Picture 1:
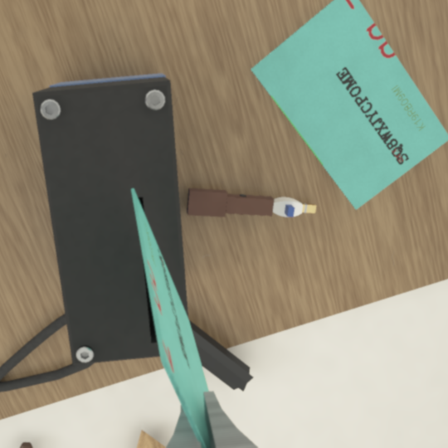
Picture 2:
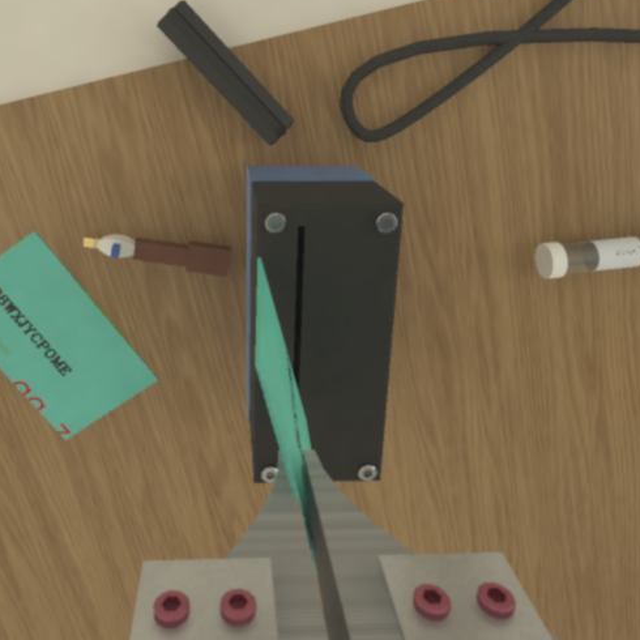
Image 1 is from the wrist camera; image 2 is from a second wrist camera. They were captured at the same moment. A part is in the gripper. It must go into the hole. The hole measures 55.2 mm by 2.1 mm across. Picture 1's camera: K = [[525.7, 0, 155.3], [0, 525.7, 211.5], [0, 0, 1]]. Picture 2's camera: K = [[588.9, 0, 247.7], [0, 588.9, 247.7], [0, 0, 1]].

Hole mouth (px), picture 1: (147, 273)
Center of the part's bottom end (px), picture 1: (161, 258)
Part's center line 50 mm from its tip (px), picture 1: (184, 350)
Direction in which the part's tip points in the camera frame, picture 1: [-0.10, -0.38, 0.92]
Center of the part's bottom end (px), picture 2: (282, 340)
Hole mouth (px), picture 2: (298, 311)
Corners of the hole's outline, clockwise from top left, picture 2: (297, 226), (304, 226), (299, 389), (292, 389)
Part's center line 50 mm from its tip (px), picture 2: (290, 415)
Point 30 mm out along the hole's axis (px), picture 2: (311, 355)
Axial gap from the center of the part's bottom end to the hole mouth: 5.7 mm
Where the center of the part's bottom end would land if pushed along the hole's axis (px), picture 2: (280, 332)
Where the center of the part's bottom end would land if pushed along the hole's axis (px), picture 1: (160, 252)

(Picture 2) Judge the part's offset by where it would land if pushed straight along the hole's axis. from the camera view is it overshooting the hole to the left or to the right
to the left

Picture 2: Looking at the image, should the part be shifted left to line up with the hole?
No

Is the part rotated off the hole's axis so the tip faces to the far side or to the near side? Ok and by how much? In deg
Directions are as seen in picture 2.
Far side, 7°

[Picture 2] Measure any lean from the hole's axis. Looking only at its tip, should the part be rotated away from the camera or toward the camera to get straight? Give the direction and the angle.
Toward the camera, 7°

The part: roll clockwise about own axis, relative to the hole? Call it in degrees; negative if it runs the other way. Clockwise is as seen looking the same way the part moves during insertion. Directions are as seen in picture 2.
-16

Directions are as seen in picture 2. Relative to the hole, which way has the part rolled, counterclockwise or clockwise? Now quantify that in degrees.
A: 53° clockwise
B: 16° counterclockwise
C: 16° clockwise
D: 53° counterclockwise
B

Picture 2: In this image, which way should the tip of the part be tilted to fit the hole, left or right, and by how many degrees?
Left, 2 degrees

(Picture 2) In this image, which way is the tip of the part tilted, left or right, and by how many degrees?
Right, 2 degrees

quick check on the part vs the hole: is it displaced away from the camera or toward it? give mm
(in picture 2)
away from the camera, 5.6 mm

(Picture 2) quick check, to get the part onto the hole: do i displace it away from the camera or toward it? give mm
toward the camera, 5.6 mm

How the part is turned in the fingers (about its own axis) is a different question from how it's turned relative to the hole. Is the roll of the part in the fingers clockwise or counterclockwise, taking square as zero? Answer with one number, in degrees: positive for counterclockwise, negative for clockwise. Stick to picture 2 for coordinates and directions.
+16
